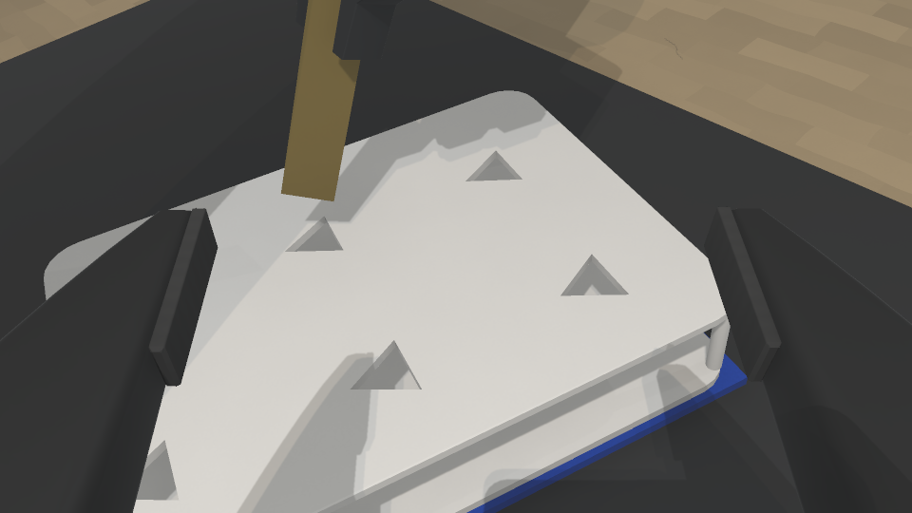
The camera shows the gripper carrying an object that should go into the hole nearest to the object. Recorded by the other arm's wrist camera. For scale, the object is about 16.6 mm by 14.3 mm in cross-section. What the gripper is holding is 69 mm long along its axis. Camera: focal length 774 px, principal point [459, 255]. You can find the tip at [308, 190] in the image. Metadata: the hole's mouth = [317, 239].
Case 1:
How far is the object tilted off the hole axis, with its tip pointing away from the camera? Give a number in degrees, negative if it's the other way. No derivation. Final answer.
-4

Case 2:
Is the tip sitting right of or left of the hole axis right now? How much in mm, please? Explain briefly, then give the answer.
Tip at [308, 190], hole at [317, 239]
Gap along the axis ≈ 21.7 mm
Pushed straight in, it lands at [323, 239]
Its miss has a component of 5.6 px right
Scale that way ≈ 2.98 px/mm
Offset = 5.6 / 2.98 = 1.9 mm
So: right, 1.9 mm

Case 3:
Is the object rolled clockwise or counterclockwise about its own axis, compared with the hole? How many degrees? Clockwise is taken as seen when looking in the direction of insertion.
counterclockwise, 11°

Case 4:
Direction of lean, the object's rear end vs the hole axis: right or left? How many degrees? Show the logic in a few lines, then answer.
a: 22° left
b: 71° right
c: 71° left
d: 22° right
Tip at [308, 190]
50 mm back along its center line: [332, 40]
If it were straight, that would be at [264, 49]
The difference has a component of 68.6 px right
At about 3.59 px/mm, that's 68.6 / 3.59 = 19.1 mm
Its rear end leans asin(19.1 / 50) = 22° that way, so its tip points left
So: d
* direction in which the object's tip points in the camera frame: [-0.24, 0.81, 0.53]
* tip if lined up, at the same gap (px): [301, 189]
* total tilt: 23°
